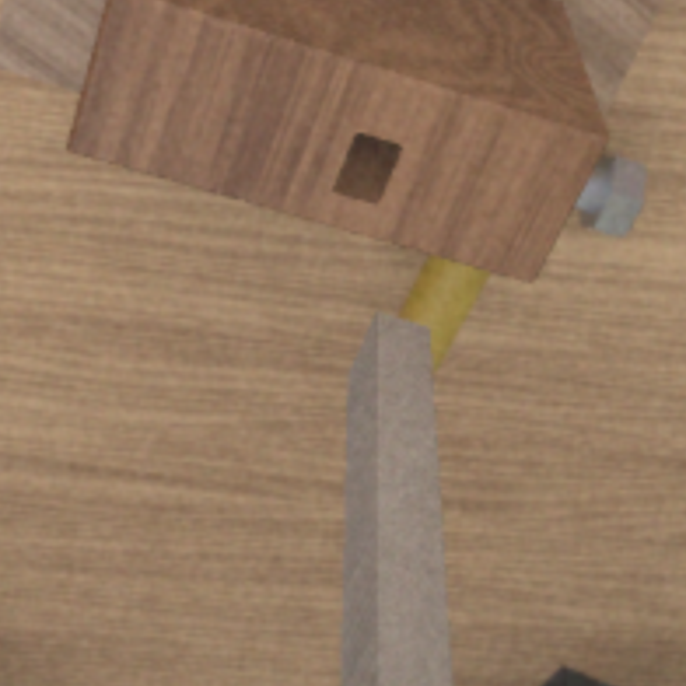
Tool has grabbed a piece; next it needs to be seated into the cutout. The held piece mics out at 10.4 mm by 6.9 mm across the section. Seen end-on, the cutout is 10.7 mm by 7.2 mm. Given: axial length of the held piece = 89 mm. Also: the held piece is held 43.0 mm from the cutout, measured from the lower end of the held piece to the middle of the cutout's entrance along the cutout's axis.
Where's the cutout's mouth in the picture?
(367, 170)
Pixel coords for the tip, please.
(388, 353)
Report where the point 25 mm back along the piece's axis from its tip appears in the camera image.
(390, 487)
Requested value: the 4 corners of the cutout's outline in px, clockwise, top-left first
(356, 132), (403, 147), (378, 206), (332, 193)
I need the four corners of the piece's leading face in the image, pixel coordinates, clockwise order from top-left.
(376, 311), (430, 327), (400, 394), (346, 378)
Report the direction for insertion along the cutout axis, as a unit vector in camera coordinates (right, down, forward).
[-0.01, -0.59, 0.81]
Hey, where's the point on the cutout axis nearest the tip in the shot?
(379, 353)
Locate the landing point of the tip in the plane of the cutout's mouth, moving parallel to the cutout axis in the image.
(374, 170)
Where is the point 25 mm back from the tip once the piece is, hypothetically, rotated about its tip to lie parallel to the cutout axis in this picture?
(399, 498)
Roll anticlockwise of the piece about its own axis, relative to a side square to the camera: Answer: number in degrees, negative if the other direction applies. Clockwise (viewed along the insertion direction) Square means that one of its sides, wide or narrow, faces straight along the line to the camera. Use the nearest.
-21.4
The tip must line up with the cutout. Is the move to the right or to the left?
Left
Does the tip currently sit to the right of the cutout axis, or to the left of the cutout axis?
Right
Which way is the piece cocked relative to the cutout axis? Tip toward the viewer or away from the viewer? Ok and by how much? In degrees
Away, 4.0°
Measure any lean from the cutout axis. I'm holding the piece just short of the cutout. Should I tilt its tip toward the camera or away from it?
Toward the camera.
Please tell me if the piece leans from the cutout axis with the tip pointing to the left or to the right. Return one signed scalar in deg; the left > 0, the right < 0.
-1.8
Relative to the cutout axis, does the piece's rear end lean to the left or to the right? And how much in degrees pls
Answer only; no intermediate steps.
Left, 1.8°
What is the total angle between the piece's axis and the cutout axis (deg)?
4.4°
